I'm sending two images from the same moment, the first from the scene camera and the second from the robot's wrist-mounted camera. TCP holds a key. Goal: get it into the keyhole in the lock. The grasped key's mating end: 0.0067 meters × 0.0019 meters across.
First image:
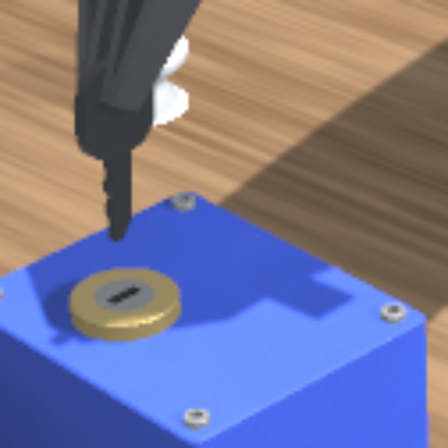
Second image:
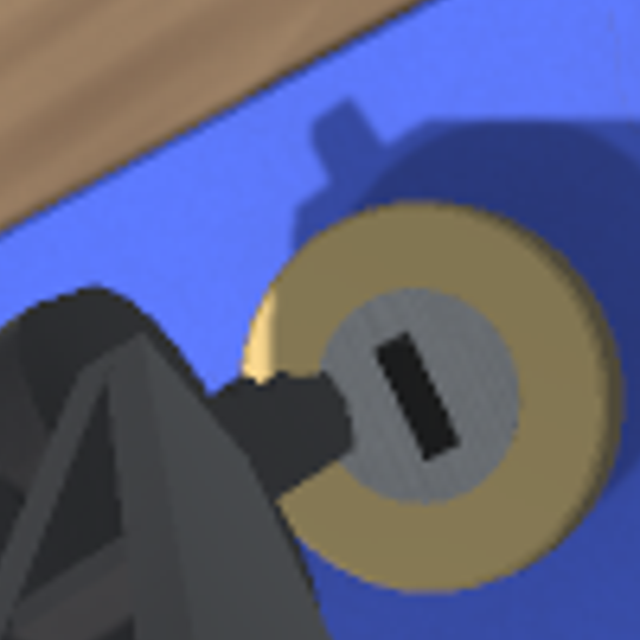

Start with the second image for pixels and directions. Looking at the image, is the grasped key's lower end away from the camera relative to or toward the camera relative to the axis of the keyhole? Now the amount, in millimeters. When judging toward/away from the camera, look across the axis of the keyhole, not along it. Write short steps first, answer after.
The second image: tip at (324, 395), keyhole at (416, 395)
The first image: tip at (115, 239), keyhole at (124, 295)
Let g be the gap along the axis, d the offset away from the second image's camera, and s the offset downward in the second image
s ≈ -0.7 mm
In the second image it looks 5.1 mm out along the axis: 0.3 g + 0.95 d + 0.01 s = 5.1
In the first image it looks 11.4 mm out along the axis: 0.86 g - 0.49 d + 0.17 s = 11.4
Solving: g = 13.9 mm, d = 1.0 mm
So: Away, 1.0 mm

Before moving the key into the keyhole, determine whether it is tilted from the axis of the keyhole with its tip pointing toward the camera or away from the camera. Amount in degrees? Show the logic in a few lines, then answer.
Tip at (324, 395)
10 mm back along its center line: (270, 425)
If it were straight, that would be at (261, 404)
The difference has a component of 5.8 px toward the camera
At about 17.94 px/mm, that's 5.8 / 17.94 = 0.3 mm
Its back end leans asin(0.3 / 10) = 2° that way, so its tip points away from the camera
So: Away, 2°

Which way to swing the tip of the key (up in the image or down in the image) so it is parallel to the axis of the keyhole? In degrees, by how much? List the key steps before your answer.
Tip at (324, 395)
10 mm back along its center line: (270, 425)
If it were straight, that would be at (261, 404)
The difference has a component of 21.6 px down in the image
At about 19.54 px/mm, that's 21.6 / 19.54 = 1.1 mm
Its back end leans asin(1.1 / 10) = 6° that way, so its tip points up in the image
So: Down, 6°

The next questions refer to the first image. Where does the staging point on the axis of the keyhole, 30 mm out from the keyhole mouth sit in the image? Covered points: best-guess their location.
(110, 166)

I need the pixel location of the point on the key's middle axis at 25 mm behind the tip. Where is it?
(115, 124)

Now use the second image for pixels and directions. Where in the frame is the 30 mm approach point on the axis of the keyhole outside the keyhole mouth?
(237, 423)

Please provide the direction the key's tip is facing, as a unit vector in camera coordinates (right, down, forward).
[0.35, 0.02, 0.94]

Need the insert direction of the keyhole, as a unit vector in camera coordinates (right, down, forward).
[0.39, 0.12, 0.91]

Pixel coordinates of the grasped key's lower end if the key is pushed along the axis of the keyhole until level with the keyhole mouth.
(401, 385)

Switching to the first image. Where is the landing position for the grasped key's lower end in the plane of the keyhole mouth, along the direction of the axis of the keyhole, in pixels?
(122, 298)
